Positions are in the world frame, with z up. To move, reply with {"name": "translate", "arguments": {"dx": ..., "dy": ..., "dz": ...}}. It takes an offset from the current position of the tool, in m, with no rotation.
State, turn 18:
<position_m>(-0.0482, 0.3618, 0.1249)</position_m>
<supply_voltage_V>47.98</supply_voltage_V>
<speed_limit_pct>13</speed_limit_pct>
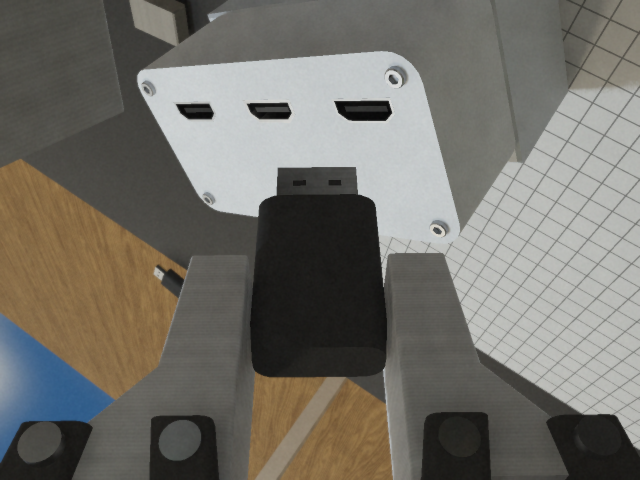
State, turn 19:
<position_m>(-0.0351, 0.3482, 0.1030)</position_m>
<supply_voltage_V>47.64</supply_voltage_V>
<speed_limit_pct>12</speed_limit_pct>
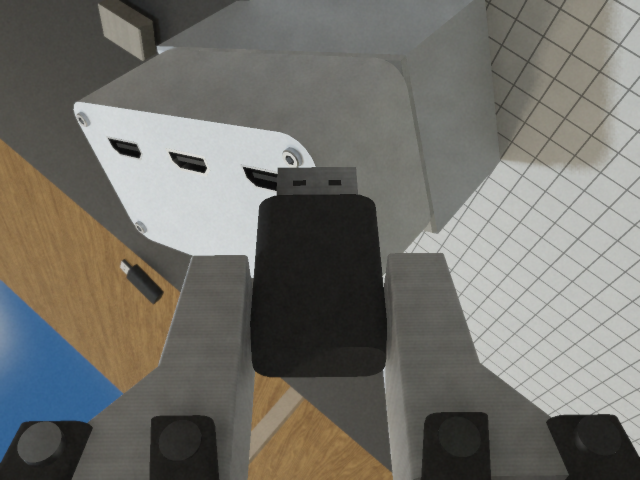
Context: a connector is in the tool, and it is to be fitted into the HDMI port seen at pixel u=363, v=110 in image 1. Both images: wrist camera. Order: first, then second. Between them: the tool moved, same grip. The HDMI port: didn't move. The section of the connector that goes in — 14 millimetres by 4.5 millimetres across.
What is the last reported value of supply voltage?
47.64 V
